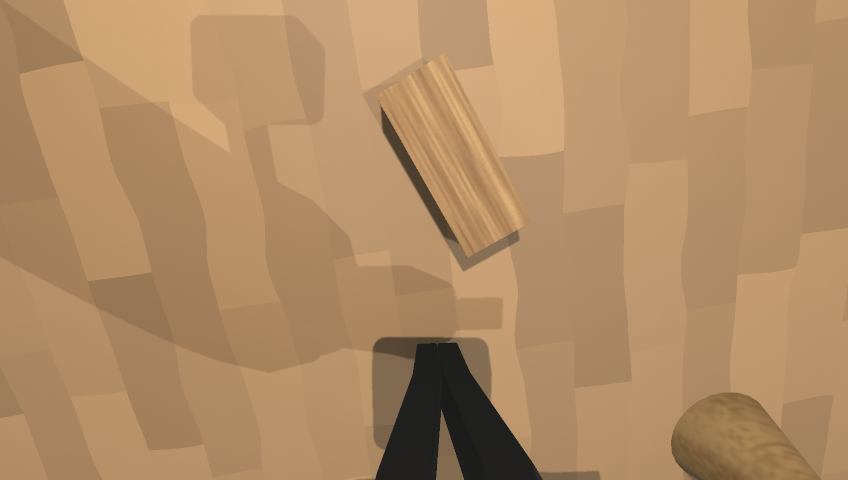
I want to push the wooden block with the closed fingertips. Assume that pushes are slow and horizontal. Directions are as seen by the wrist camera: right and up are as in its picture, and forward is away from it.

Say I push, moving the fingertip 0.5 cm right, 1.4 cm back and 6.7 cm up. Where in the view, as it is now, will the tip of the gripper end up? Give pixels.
(451, 194)

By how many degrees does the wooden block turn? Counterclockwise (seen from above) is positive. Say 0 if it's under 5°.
11
